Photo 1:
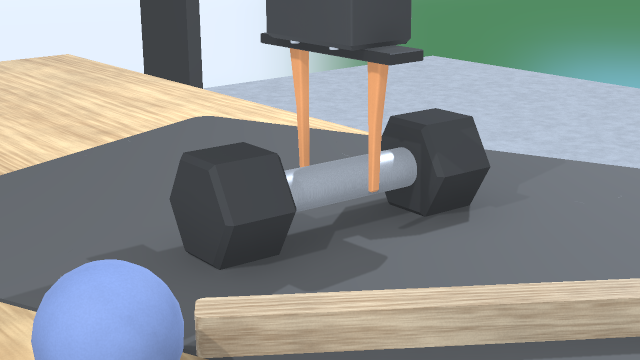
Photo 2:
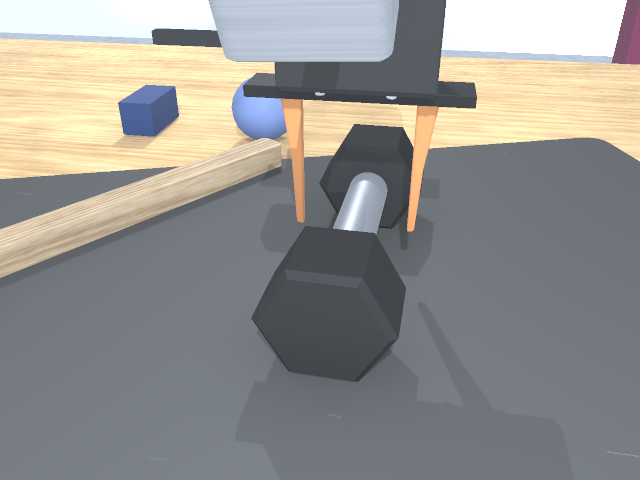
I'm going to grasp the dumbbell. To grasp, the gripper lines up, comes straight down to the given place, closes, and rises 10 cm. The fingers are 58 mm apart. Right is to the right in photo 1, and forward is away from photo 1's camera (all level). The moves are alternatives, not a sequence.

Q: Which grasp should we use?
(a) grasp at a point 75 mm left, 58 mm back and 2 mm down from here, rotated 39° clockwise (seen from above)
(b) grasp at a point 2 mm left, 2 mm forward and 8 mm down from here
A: (b)
